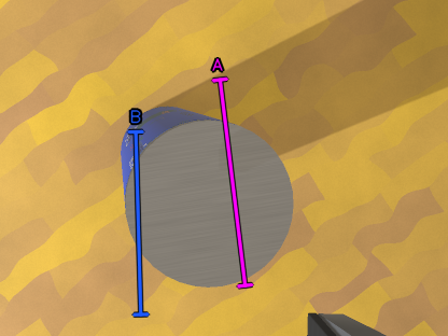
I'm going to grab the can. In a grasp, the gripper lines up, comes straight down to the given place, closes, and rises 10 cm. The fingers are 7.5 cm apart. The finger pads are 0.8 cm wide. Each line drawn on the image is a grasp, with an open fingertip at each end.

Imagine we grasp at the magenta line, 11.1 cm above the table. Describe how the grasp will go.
It's held firmly, and lifts cleanly.
